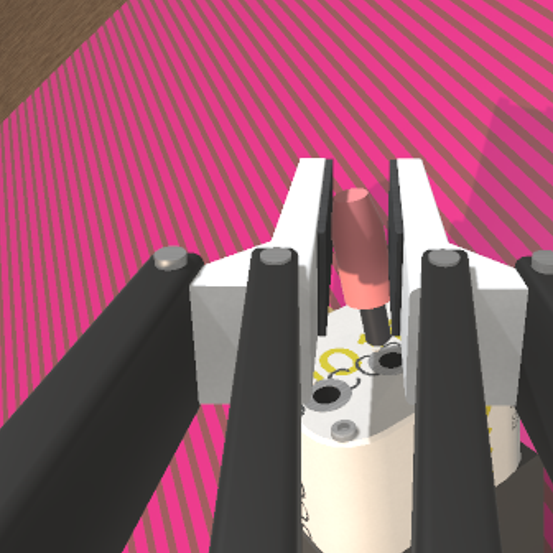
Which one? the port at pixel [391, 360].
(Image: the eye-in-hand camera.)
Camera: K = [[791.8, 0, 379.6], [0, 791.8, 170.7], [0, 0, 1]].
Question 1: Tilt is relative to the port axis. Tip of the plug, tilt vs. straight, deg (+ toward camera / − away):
3°
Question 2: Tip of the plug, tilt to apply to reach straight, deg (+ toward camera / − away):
-3°
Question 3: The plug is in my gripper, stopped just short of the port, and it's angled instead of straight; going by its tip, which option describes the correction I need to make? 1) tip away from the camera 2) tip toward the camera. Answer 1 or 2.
1
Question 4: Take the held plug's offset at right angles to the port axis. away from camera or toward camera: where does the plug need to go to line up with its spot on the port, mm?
away from camera, 6.5 mm
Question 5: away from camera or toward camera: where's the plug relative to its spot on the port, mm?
toward camera, 6.5 mm
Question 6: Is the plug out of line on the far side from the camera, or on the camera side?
On the camera side, 6.5 mm.
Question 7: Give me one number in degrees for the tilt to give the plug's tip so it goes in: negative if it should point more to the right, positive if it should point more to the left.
+5°
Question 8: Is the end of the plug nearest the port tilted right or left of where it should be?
right
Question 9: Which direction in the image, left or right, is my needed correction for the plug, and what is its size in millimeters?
Right, 2.4 mm
